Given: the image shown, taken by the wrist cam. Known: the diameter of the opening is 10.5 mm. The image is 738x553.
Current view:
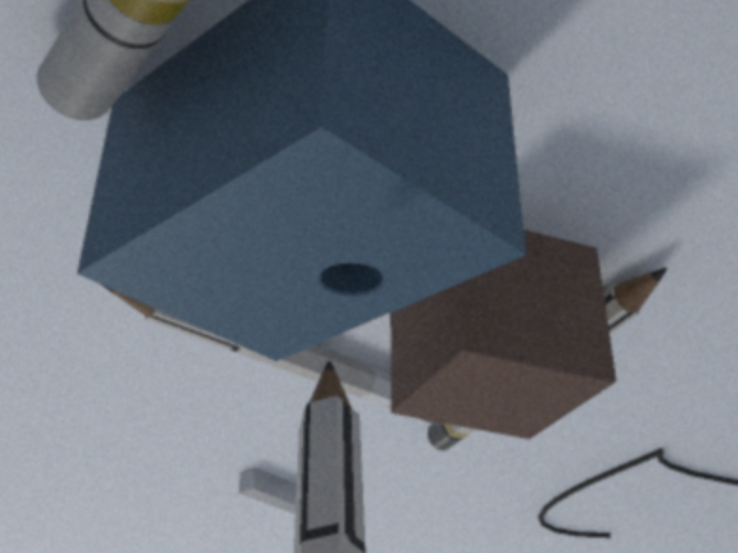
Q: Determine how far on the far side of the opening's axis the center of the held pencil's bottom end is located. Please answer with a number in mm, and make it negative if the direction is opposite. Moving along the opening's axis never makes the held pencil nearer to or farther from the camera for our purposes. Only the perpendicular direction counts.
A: -3.5
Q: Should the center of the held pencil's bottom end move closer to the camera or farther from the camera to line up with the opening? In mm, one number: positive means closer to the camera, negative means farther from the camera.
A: -3.5
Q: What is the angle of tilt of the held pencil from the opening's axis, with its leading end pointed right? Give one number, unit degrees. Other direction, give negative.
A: -1
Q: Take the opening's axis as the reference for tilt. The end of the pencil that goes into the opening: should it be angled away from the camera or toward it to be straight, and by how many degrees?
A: Toward the camera, 31°
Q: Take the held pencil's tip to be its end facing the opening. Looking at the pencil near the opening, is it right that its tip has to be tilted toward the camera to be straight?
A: Yes
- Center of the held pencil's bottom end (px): (329, 363)
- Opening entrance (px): (351, 280)
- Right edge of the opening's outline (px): (382, 280)
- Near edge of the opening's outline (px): (352, 264)
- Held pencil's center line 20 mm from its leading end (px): (329, 447)
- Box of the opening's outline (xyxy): [320, 264, 382, 295]
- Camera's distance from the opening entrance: 17.6 cm
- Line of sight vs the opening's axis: 61 degrees
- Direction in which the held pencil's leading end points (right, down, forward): [0.00, -0.36, 0.93]
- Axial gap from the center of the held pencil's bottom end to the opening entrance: 16.7 mm
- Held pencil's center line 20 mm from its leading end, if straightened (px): (324, 493)
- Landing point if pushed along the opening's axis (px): (332, 268)
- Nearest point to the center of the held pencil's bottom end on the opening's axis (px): (349, 373)
